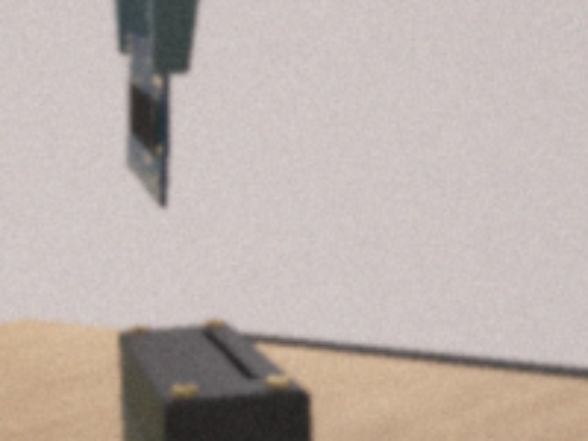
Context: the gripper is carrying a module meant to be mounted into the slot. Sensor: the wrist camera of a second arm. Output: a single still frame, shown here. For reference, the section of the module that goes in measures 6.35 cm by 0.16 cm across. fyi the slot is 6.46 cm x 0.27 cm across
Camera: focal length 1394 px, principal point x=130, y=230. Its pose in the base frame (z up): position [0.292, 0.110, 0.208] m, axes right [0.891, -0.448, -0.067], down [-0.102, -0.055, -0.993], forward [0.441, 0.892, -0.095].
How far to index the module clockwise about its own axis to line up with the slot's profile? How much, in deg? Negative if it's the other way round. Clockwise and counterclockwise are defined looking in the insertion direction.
0
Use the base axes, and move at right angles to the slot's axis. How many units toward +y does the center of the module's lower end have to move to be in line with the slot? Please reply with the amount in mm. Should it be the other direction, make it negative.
-3.7
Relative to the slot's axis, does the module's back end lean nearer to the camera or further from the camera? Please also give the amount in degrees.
nearer, 5°
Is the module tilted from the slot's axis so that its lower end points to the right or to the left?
left
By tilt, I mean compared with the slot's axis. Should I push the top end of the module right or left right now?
Left
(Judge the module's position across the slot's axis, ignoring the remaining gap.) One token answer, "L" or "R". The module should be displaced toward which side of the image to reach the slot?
R
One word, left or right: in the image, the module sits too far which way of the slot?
left
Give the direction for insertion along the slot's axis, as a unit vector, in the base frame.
[0.00, 0.00, -1.00]
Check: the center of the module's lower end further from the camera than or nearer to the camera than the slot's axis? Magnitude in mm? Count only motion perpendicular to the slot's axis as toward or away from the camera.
Unclear from this view: somewhere between 12.0 mm nearer and 4.0 mm further. I'd look again from closer, or from another side.
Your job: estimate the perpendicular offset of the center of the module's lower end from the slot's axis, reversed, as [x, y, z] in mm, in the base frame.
[16.6, -3.7, 0.0]
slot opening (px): x=226, y=352
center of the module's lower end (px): x=145, y=185
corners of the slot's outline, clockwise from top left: x=199, y=331, x=209, y=330, x=259, y=378, x=247, y=379
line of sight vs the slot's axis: 79°
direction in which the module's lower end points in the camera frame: [-0.01, 0.98, 0.18]
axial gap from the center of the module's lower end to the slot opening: 40.7 mm
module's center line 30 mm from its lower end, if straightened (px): x=136, y=54
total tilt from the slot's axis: 7°
